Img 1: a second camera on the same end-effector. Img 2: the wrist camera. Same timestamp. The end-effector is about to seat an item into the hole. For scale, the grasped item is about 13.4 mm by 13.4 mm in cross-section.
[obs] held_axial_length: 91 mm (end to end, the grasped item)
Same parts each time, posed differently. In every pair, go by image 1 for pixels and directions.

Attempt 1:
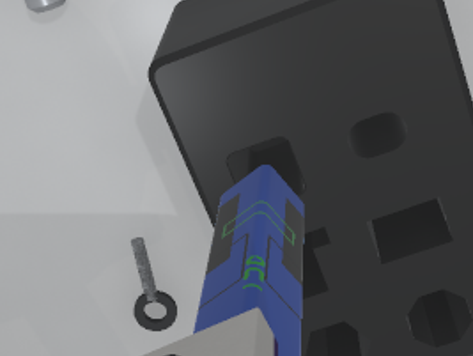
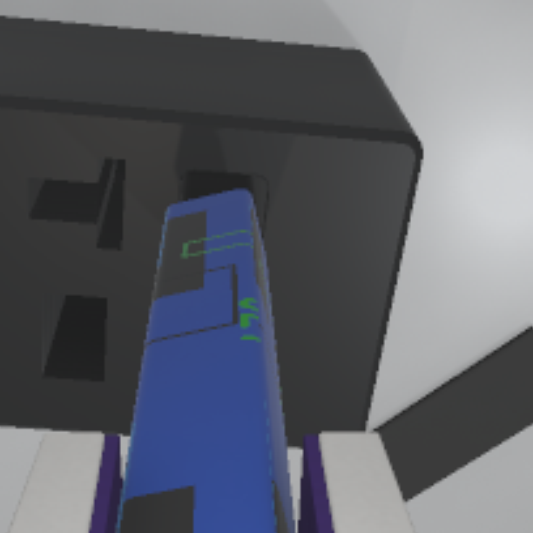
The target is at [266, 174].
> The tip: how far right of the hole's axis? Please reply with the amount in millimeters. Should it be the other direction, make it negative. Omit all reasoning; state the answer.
-0.7
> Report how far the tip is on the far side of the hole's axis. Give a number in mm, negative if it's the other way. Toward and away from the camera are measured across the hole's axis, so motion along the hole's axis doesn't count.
1.4
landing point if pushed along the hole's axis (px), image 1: [263, 180]

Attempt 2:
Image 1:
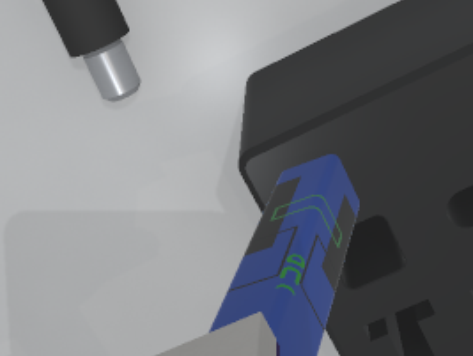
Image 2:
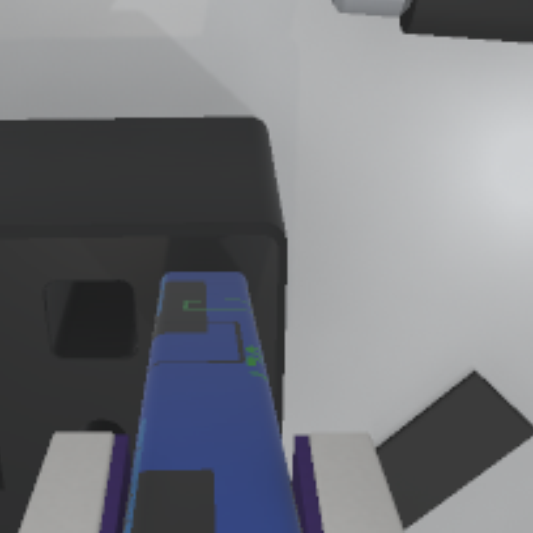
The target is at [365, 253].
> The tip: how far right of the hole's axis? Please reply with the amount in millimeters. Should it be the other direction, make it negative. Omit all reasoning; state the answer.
-7.2
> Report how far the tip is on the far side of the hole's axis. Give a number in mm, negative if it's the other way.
-16.8
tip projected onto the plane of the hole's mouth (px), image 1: [320, 186]

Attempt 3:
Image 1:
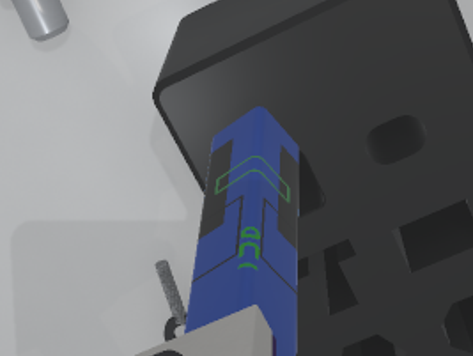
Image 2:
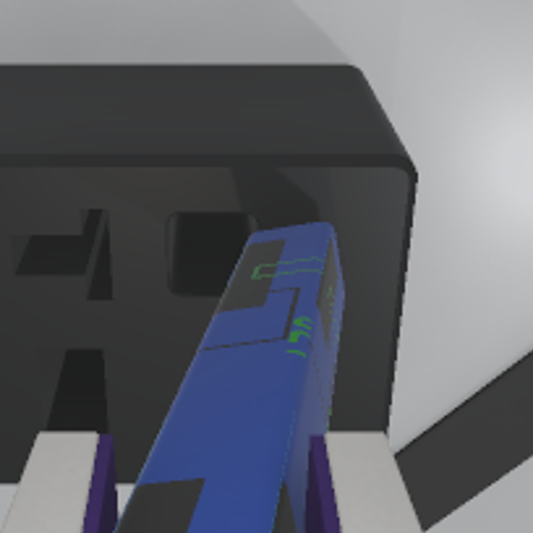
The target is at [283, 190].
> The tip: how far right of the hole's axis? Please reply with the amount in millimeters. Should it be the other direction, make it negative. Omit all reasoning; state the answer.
-5.8
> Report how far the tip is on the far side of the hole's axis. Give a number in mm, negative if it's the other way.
-11.7
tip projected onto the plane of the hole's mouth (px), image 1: [256, 136]

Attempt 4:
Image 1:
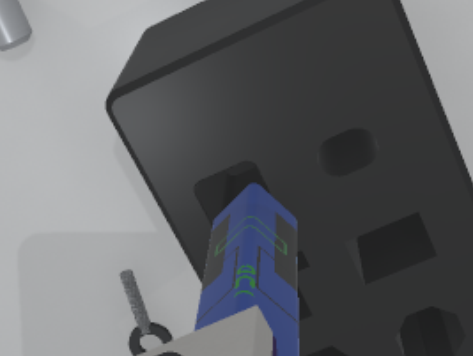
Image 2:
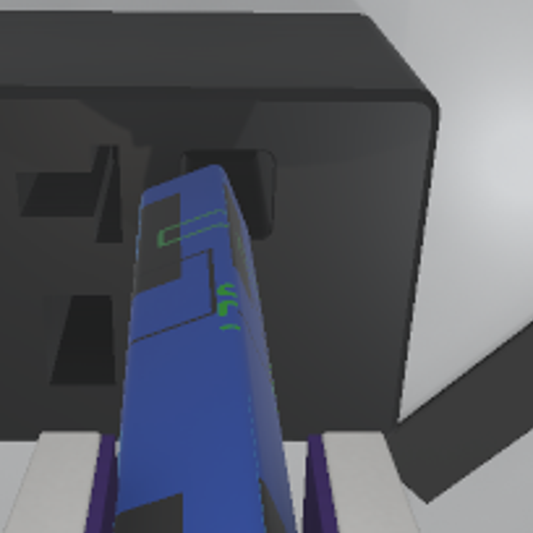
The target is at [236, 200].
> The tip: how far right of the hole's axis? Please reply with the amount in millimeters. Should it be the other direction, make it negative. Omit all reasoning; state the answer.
4.3
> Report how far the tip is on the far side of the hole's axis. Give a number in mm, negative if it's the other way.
3.1
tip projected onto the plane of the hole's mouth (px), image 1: [255, 216]

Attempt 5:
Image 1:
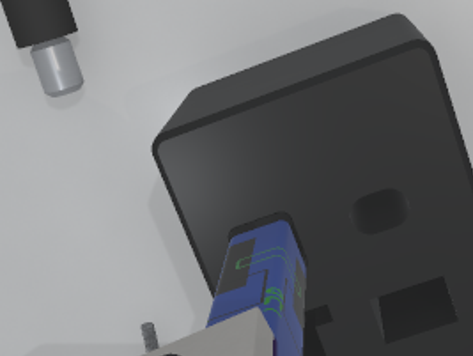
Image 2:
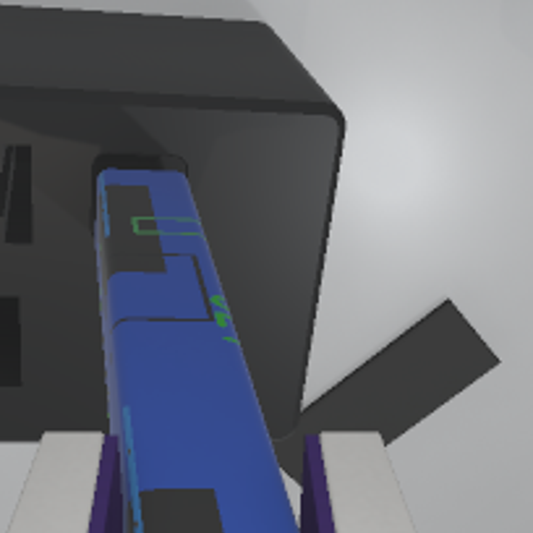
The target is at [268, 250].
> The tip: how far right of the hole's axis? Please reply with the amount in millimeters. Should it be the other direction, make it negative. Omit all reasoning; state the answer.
0.2
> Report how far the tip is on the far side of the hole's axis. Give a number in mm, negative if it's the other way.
-0.1
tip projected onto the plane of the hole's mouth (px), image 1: [269, 249]
